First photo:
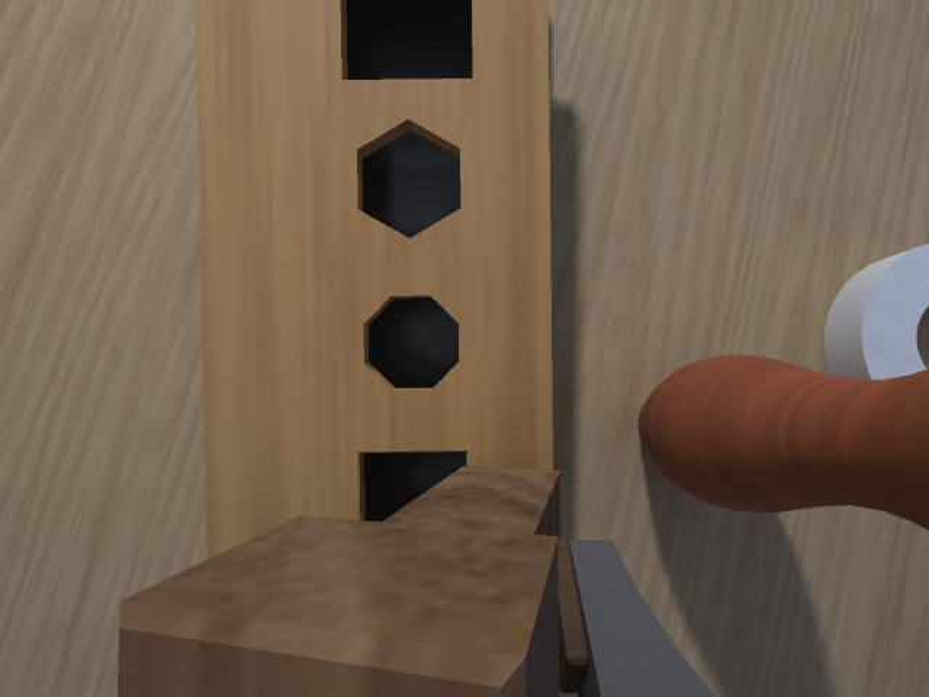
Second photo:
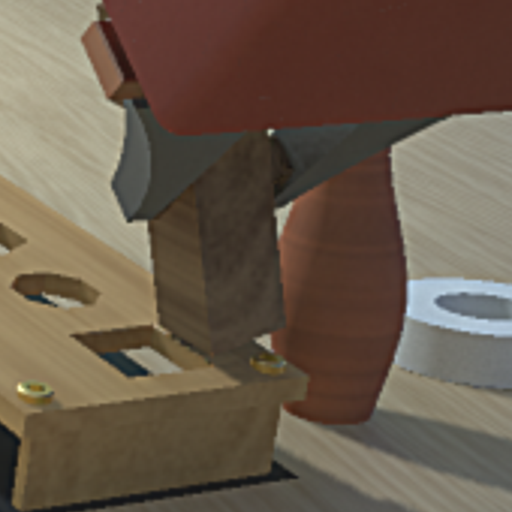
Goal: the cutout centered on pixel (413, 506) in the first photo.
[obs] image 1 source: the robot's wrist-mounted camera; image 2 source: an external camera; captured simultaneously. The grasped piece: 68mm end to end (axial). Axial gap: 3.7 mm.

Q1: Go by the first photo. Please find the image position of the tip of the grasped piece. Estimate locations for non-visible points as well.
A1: [510, 517]
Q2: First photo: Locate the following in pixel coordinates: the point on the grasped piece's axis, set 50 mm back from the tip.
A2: [412, 676]
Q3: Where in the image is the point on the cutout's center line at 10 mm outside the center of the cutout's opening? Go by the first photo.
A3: [408, 525]
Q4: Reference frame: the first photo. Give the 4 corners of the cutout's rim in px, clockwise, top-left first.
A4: [359, 453], [466, 451], [468, 559], [360, 560]
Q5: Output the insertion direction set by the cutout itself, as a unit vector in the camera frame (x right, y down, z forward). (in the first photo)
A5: [0.00, -0.02, 1.00]
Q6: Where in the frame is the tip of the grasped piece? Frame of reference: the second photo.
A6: [221, 326]
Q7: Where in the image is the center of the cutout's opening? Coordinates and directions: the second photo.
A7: [141, 350]
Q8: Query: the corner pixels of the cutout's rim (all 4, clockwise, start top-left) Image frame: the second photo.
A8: [69, 334], [153, 324], [214, 366], [128, 377]
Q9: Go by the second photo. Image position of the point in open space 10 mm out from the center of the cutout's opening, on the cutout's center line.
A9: [149, 302]
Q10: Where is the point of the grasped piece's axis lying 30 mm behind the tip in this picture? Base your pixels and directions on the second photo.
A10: [207, 185]
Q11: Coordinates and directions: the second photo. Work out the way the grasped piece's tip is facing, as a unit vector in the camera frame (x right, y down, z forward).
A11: [0.17, 0.92, 0.36]
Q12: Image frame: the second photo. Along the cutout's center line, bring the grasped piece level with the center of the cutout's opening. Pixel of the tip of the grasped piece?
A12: [218, 343]
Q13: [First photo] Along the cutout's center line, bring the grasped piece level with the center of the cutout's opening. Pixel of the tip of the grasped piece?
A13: [509, 510]
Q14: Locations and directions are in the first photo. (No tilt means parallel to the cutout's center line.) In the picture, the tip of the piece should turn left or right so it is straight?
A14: left
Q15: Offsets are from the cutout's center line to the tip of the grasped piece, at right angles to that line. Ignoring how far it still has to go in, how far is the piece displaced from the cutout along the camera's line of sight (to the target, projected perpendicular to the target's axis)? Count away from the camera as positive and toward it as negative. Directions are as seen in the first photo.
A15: +1 mm
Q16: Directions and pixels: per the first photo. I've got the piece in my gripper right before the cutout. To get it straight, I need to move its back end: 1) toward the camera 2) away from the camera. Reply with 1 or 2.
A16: 2
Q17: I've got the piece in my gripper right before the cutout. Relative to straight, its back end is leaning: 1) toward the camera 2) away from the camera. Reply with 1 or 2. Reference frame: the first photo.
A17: 1
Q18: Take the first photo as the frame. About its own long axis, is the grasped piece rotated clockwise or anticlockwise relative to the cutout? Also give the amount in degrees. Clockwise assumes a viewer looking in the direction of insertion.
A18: clockwise, 0.5°
